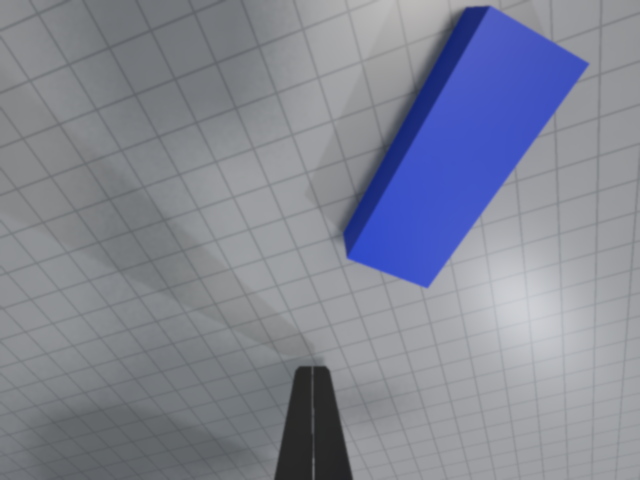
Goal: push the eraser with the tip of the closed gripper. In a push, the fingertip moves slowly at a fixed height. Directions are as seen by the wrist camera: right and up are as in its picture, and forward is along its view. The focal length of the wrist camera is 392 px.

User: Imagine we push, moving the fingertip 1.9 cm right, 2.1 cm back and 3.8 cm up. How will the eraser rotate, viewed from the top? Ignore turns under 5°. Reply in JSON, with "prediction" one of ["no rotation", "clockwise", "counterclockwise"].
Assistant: {"prediction": "no rotation"}

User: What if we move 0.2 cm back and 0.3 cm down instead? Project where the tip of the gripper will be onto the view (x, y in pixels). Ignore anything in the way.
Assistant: [312, 383]
